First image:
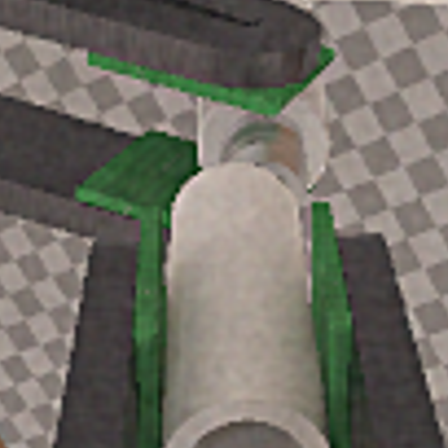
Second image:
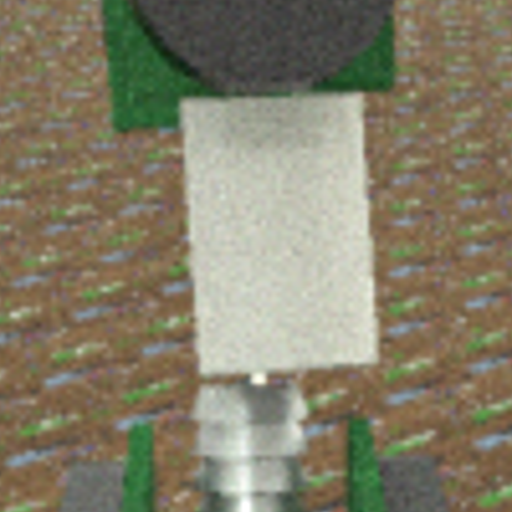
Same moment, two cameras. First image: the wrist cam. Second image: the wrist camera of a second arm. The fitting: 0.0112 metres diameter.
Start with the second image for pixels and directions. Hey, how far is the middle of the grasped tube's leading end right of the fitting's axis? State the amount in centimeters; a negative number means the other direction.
0.36
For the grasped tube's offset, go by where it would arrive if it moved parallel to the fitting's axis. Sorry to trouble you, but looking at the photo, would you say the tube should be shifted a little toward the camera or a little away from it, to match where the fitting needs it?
away
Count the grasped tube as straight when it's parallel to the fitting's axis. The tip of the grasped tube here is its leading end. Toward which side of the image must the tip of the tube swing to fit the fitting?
Left
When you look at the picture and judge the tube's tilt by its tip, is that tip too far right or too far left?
The tip is too far right.
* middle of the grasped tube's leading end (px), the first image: (235, 220)
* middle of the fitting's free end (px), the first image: (266, 192)
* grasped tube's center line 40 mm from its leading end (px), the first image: (243, 396)
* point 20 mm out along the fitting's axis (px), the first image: (271, 275)
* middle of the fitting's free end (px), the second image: (249, 385)
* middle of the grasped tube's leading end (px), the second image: (288, 370)
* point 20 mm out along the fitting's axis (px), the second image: (244, 166)
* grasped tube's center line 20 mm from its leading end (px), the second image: (274, 147)
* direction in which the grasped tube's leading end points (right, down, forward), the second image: [0.07, 1.00, 0.03]
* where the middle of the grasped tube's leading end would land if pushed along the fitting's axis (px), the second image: (289, 385)
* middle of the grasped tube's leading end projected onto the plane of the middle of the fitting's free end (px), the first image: (234, 214)
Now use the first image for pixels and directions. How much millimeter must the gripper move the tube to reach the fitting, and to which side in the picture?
4.1 mm to the right
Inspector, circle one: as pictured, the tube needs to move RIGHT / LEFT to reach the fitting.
Right
